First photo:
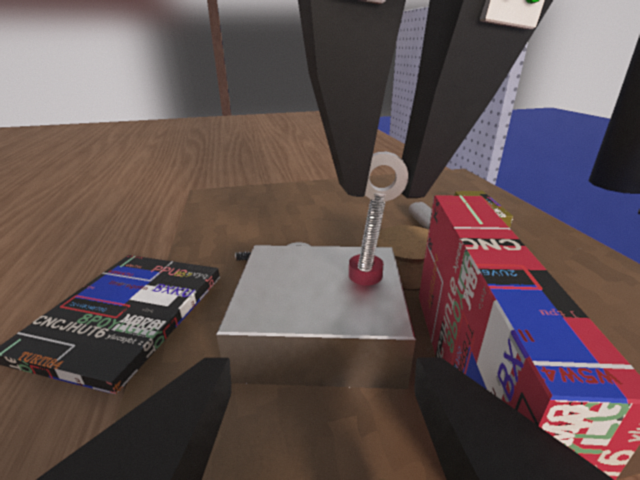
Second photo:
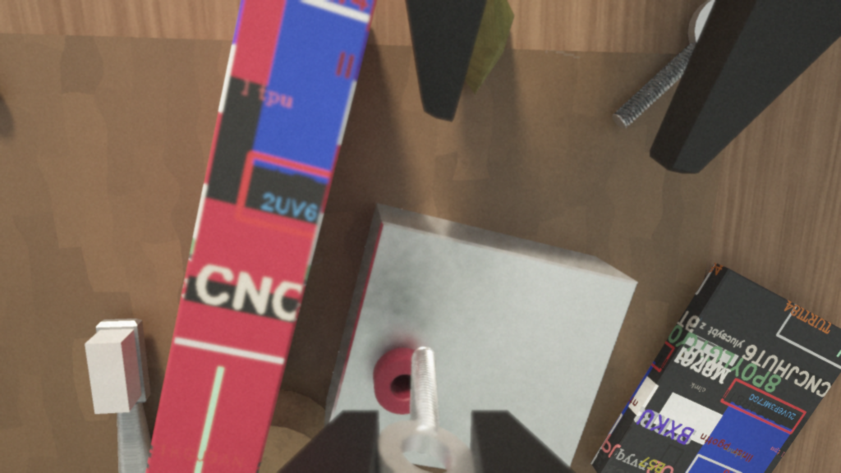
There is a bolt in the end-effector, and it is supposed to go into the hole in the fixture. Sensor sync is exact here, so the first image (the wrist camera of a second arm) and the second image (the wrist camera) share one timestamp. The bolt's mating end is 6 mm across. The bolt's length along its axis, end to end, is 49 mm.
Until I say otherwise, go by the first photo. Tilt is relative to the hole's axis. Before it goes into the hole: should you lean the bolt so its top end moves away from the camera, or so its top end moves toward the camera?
toward
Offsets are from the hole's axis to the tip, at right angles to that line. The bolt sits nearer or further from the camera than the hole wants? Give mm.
Nearer, 11.3 mm.
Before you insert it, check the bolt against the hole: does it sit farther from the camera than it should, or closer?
Closer
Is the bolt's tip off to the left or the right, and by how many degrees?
The left, 7°
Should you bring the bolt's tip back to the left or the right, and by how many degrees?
The right, 7°
